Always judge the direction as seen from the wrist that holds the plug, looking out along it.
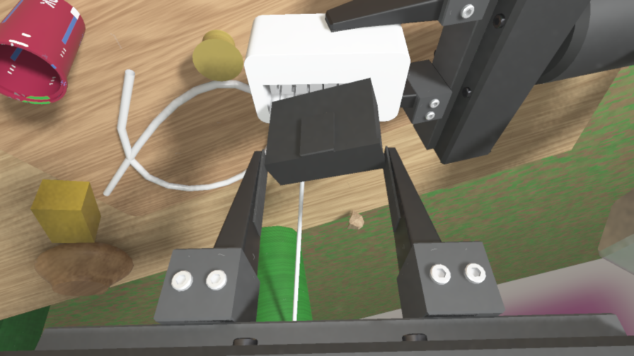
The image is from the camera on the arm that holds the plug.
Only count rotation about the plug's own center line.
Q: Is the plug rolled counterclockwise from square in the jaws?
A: yes
